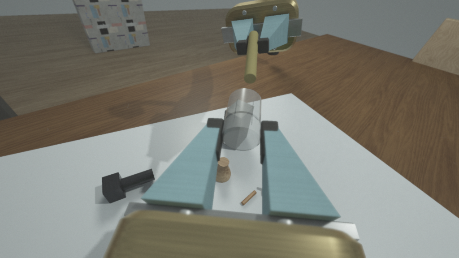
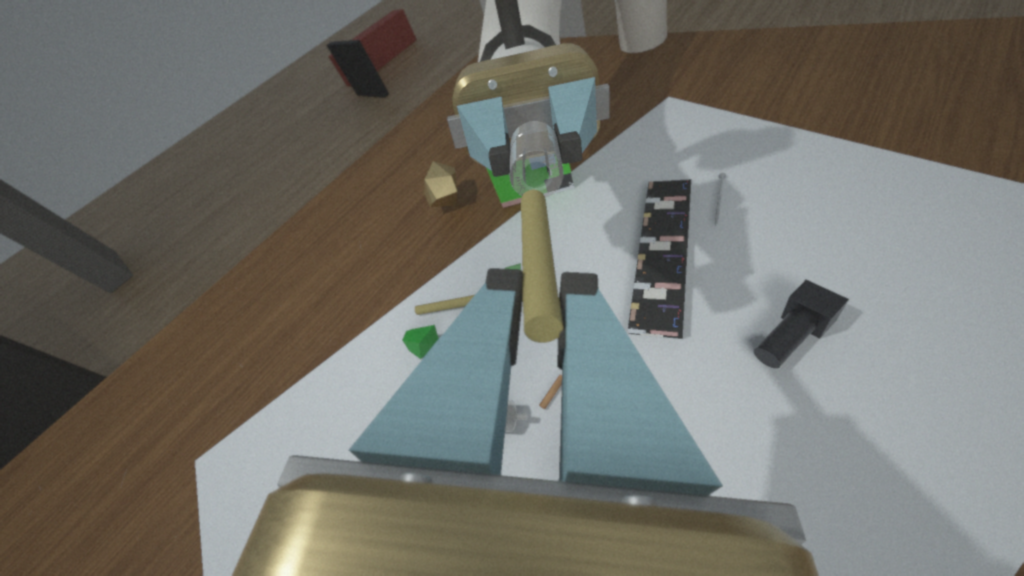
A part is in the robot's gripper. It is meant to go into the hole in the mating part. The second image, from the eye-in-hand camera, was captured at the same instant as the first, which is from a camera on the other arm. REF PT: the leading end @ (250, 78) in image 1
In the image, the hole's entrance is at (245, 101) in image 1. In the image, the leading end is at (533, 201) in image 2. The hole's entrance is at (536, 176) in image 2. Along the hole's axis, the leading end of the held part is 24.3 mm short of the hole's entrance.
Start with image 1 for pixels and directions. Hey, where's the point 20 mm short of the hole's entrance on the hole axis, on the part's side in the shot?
(247, 84)
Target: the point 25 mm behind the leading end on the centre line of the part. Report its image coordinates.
(251, 60)
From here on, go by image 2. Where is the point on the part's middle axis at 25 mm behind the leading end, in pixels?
(536, 235)
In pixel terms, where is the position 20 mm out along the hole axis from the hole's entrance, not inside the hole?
(538, 199)
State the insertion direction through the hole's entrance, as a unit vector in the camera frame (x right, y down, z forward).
[0.01, -0.67, 0.74]
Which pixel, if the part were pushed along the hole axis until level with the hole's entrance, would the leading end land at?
(531, 172)
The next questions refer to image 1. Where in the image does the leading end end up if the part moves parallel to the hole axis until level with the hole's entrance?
(247, 99)
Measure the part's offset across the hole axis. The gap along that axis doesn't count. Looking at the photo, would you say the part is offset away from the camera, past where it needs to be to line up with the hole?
No
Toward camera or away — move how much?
2 mm away from the camera.
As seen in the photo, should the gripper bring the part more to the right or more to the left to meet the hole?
It should bring it more to the left.
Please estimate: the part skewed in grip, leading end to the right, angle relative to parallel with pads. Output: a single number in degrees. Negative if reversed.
+6
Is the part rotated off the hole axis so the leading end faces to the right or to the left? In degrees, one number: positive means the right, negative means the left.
+1
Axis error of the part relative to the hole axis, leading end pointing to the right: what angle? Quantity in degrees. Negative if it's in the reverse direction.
+1
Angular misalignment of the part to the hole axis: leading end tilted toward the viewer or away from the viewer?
away
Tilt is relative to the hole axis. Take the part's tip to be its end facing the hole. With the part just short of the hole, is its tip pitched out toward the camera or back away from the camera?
Back away from the camera
